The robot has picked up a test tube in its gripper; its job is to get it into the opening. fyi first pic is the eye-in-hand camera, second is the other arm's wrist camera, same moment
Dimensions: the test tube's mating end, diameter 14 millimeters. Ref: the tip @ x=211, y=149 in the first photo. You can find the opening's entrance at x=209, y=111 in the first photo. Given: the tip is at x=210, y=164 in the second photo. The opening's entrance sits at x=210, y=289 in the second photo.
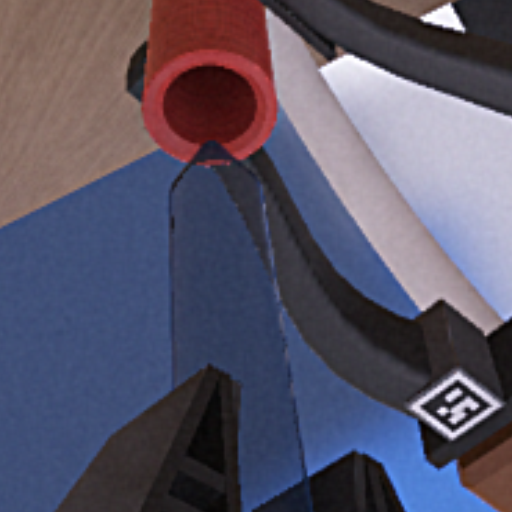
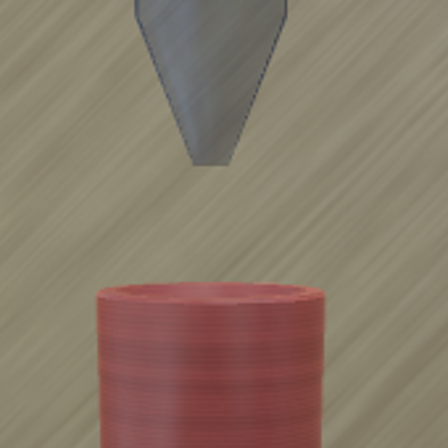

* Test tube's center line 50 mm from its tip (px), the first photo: x=233, y=397
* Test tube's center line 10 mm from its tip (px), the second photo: x=211, y=48
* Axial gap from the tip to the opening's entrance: 12 mm
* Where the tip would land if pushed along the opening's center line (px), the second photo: x=210, y=290
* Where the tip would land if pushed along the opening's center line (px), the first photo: x=210, y=111
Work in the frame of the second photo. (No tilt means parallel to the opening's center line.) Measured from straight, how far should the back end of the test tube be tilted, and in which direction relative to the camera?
3°, away from the camera
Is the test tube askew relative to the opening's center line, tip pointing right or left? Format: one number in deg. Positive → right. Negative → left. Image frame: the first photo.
-2
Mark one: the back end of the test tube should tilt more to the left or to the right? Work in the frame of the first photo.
left
